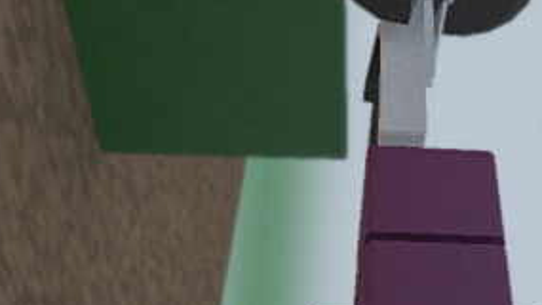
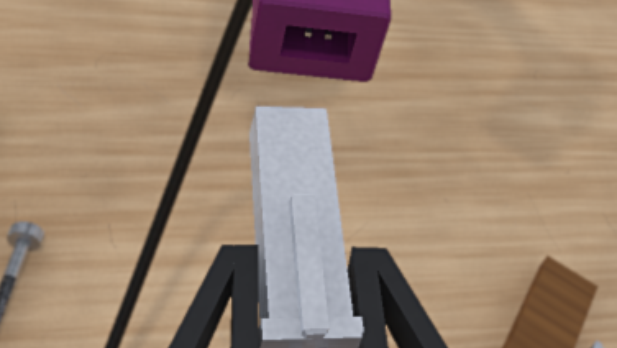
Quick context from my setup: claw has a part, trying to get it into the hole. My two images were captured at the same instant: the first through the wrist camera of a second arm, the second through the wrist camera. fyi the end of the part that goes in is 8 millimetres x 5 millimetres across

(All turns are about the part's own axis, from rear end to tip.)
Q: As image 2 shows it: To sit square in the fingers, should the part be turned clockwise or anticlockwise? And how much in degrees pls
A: Anticlockwise, 4 deg
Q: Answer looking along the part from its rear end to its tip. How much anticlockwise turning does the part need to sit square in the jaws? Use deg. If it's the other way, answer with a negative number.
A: 4
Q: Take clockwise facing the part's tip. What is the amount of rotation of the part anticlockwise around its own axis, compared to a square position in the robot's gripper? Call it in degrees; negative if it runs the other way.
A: 4
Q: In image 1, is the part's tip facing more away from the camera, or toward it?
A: Toward
